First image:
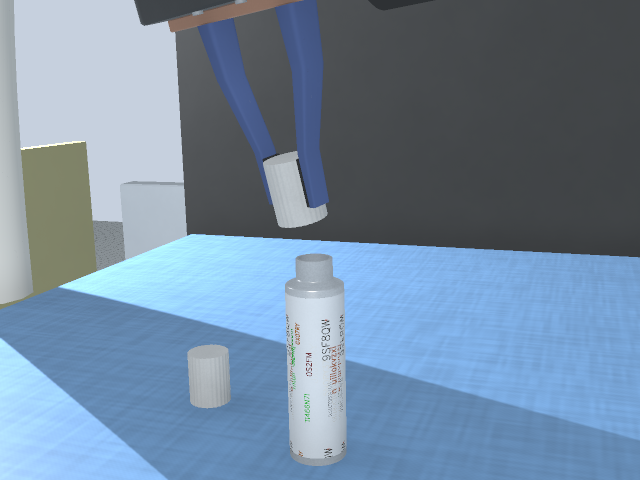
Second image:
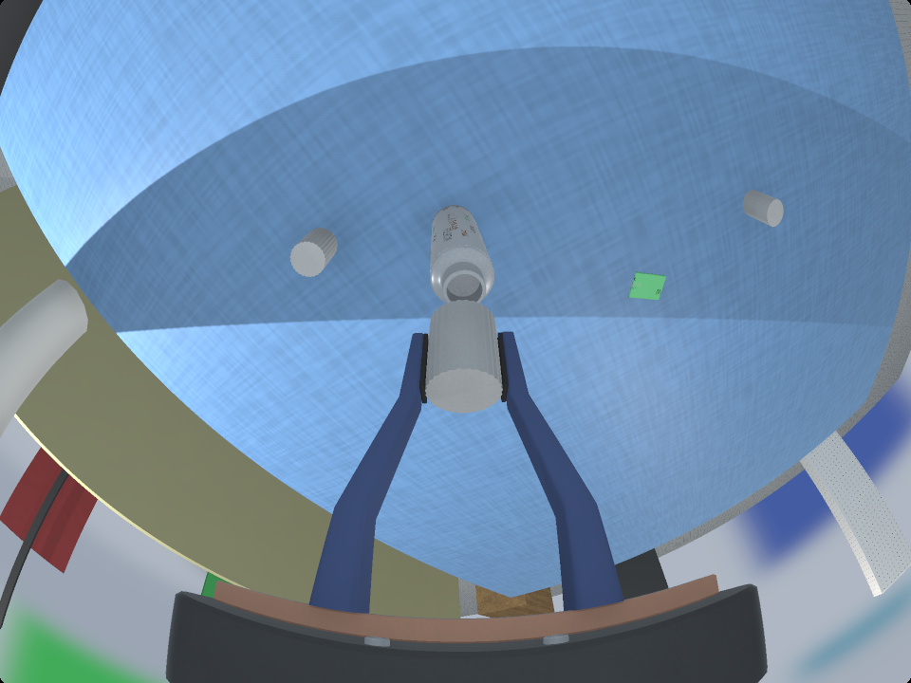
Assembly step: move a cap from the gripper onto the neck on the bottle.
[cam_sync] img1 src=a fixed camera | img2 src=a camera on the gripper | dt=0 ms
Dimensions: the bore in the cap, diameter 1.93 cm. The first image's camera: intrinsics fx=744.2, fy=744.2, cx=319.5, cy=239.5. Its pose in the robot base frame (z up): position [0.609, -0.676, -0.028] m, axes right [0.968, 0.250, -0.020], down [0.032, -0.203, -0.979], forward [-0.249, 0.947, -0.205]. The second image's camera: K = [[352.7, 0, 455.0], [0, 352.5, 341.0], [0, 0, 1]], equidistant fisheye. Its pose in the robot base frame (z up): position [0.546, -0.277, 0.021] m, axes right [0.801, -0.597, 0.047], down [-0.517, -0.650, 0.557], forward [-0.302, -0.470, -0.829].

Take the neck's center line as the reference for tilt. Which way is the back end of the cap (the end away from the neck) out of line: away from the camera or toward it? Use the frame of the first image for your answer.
Toward it
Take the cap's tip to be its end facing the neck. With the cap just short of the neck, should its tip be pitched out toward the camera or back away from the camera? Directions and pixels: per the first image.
Out toward the camera
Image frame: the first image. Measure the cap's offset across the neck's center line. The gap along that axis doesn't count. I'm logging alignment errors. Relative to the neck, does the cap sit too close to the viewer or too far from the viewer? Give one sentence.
It sits too close to the viewer.
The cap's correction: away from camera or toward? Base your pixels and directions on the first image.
Away from the camera.
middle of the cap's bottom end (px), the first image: (302, 218)
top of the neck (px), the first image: (313, 257)
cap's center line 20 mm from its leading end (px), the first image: (293, 179)
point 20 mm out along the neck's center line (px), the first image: (313, 217)
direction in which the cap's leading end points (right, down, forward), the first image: [0.22, 0.93, 0.30]
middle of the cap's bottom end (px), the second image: (462, 324)
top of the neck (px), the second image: (464, 290)
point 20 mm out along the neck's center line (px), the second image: (468, 314)
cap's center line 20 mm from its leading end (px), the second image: (463, 366)
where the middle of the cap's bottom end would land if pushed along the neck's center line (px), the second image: (459, 300)
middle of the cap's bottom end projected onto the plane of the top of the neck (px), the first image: (303, 258)
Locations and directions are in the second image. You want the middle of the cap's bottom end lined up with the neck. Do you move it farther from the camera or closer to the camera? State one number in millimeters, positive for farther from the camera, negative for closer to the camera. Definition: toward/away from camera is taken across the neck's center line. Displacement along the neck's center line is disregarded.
-4
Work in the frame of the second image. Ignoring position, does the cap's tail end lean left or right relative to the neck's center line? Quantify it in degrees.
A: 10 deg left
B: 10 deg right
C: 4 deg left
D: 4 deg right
C
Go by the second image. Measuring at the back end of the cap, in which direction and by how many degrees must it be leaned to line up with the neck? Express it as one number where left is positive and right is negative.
-4°
